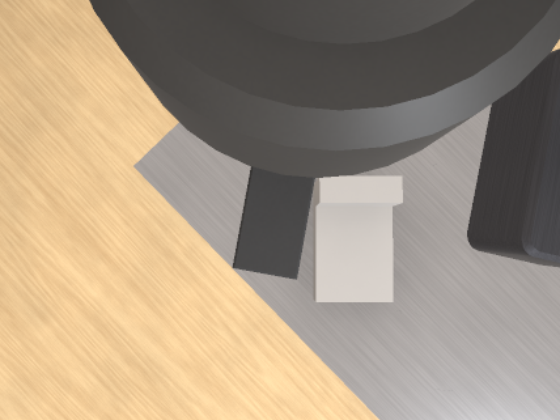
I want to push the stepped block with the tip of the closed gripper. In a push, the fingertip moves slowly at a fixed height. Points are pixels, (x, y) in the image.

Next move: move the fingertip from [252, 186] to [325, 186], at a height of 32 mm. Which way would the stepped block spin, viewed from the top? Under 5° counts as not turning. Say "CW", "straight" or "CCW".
CW
